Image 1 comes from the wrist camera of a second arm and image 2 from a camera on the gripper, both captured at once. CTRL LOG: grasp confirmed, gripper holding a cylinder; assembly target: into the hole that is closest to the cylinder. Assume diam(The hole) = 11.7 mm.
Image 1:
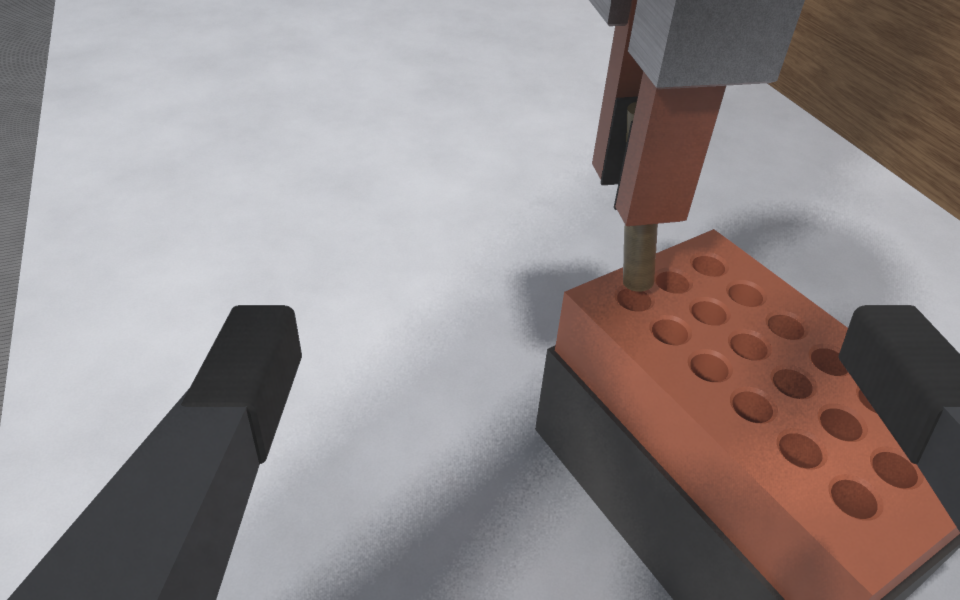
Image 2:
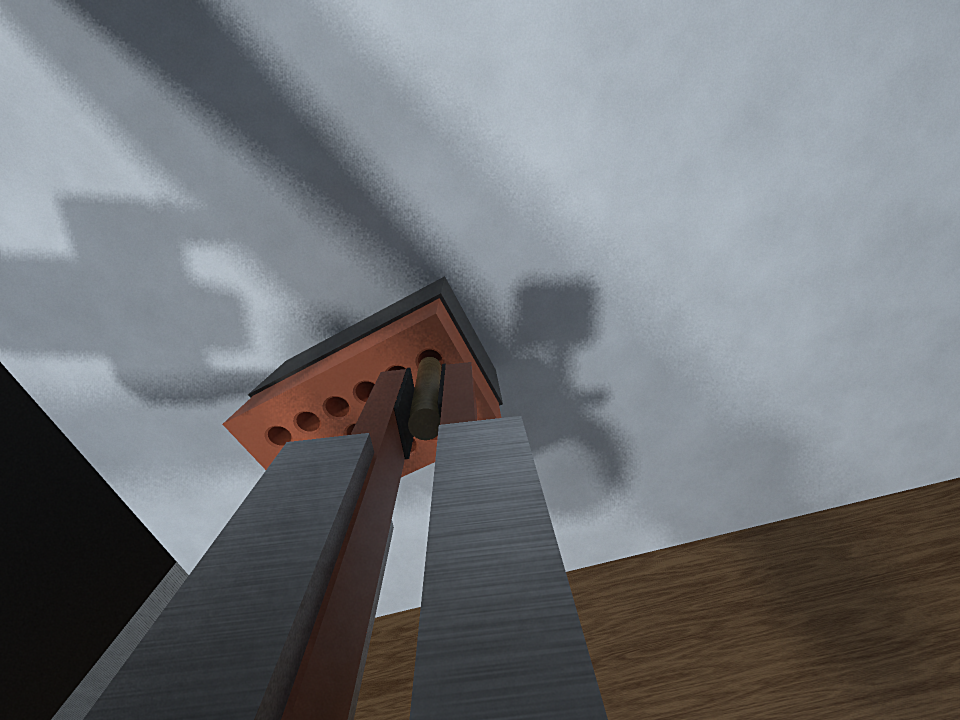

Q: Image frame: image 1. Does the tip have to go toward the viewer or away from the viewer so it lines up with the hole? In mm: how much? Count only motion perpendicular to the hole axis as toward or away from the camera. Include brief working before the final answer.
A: Image 1: tip at (638, 281), hole at (634, 297)
Image 2: tip at (429, 367), hole at (430, 361)
Let g be the gap along the axis, d the offset away from image 1's camera, and s the offset to the right in image 1
s ≈ -0.1 mm
In image 1 it looks 5.4 mm out along the axis: 0.75 g + 0.66 d = 5.4
In image 2 it looks 0.4 mm across the axis (right is positive): 0.98 d - 0.18 s = 0.4
Solving: g = 6.9 mm, d = 0.4 mm
Answer: 0.4 mm toward
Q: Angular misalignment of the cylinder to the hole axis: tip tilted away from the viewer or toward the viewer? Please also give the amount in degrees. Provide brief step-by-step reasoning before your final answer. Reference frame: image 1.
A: If it were straight, the cylinder would be seen about 50° from end-on
It's seen about 51° from end-on
Its tail end leans 51 - 50 = 1° away from the viewer, so its tip points toward the viewer
Answer: 1° toward
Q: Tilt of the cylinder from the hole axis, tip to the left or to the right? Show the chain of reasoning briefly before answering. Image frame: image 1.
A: Tip at (638, 281)
20 mm back along its center line: (640, 232)
If it were straight, that would be at (650, 234)
The difference has a component of 10.0 px to the left
At about 3.25 px/mm, that's 10.0 / 3.25 = 3.1 mm
Its tail end leans asin(3.1 / 20) = 9° that way, so its tip points to the right
Answer: right
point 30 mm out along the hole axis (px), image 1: (652, 226)
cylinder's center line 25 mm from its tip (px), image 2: (428, 384)
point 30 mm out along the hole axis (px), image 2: (424, 391)
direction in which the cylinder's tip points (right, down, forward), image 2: [-0.11, -0.25, 0.96]
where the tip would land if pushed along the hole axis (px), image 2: (430, 361)
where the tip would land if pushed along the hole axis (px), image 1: (634, 296)
